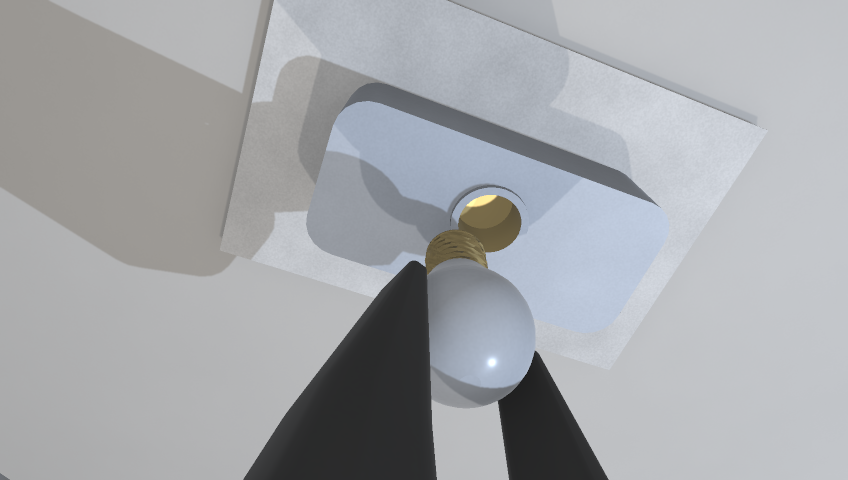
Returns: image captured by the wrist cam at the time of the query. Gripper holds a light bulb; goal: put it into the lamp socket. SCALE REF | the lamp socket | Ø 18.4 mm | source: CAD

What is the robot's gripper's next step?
Move the light bulb 11 mm right and 3 mm towards the camera. Then push it straight in.

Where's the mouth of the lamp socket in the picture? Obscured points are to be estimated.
[489, 224]

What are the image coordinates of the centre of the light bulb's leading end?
[454, 254]

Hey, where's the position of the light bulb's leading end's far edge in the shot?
[459, 277]

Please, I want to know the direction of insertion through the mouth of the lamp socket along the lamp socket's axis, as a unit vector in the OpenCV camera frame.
[0.00, -0.44, 0.90]

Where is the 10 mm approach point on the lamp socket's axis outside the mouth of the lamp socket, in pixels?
[493, 239]

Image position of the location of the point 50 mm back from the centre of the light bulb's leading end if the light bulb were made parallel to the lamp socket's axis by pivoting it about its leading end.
[467, 374]

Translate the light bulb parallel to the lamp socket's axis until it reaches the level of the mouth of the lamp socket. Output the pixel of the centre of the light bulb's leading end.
[453, 241]

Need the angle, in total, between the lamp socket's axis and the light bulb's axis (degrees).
1°
